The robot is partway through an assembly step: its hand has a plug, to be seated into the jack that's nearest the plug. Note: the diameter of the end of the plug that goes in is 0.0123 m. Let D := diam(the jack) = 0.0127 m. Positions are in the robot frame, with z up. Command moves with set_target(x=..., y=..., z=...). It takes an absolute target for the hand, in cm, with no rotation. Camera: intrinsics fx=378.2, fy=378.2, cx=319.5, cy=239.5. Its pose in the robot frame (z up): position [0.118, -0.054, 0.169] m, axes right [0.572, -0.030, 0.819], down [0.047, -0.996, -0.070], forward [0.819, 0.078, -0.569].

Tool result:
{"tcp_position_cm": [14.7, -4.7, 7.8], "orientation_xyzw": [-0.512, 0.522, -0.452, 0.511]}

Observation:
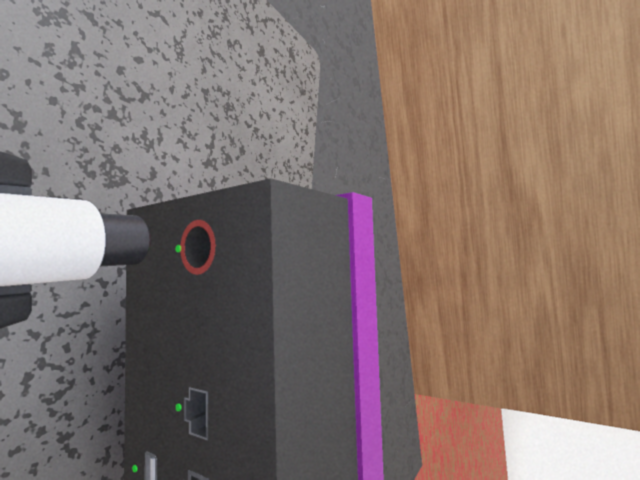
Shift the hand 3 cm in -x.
set_target(x=11.7, y=-4.7, z=7.8)

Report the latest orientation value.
[-0.512, 0.522, -0.452, 0.511]

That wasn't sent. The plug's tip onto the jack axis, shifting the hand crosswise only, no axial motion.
set_target(x=14.7, y=-4.8, z=7.5)
